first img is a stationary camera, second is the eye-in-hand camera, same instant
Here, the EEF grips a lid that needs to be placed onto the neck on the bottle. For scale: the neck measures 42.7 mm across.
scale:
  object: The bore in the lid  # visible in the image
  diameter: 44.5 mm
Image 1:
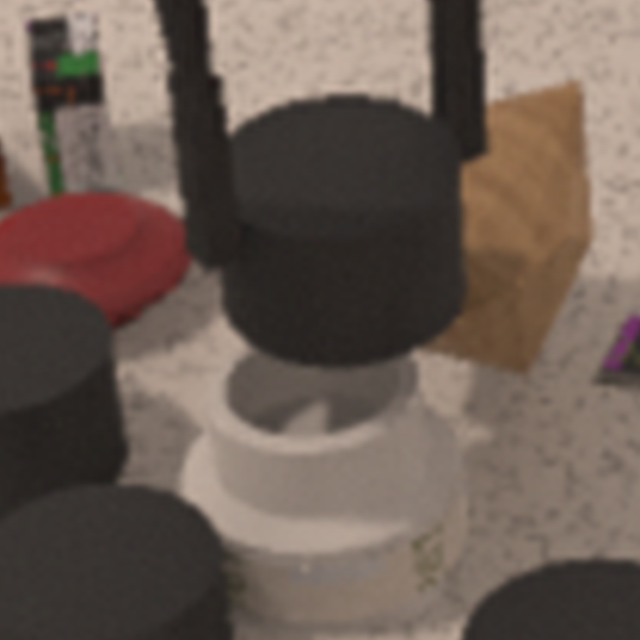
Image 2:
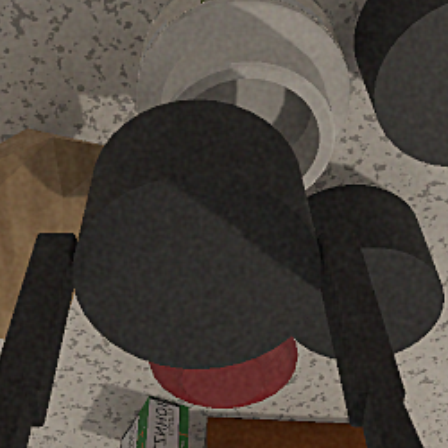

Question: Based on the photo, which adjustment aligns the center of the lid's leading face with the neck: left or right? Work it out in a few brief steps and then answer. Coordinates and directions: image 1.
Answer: Leading end at (344, 292), neck at (312, 383)
Gap along the axis ≈ 13.6 mm
Pushed straight on, it lands at (350, 350)
Its miss has a component of 40.9 px right
Scale that way ≈ 5.09 px/mm
Offset = 40.9 / 5.09 = 8.0 mm
=> left
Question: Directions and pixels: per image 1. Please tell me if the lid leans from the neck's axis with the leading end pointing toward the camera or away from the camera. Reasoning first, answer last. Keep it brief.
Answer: If it were straight, the lid would be seen about 57° from end-on
It's seen about 53° from end-on
Its rear end leans 57 - 53 = 4° toward the camera, so its leading end points away from the camera
=> away
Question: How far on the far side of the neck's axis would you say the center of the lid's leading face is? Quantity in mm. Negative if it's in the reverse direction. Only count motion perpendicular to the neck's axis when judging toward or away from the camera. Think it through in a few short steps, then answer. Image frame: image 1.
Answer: Image 1: leading end at (344, 292), neck at (312, 383)
Image 2: leading end at (197, 192), neck at (246, 142)
Let g be the gap along the axis, d the offset away from image 1's camera, and s the offset to the right in image 1
s ≈ 8.0 mm
In image 1 it looks 16.7 mm out along the axis: 0.82 g + 0.58 d = 16.7
In image 2 it looks -12.1 mm across the axis (right is positive): -0.56 d - 0.83 s = -12.1
Solving: g = 13.5 mm, d = 9.7 mm
=> 9.7
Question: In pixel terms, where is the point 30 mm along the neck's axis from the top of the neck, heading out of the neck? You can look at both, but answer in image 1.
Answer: (297, 253)
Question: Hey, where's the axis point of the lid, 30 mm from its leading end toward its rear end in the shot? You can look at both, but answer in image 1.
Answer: (334, 164)
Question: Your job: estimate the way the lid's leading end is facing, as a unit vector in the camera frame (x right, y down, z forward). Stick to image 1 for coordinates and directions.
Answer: [0.07, 0.79, 0.61]
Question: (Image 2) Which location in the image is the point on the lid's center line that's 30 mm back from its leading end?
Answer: (197, 280)
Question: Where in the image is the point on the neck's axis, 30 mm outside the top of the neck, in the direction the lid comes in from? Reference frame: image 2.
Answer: (253, 223)
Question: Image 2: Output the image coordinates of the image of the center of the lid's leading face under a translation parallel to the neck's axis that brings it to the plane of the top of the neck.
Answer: (197, 158)
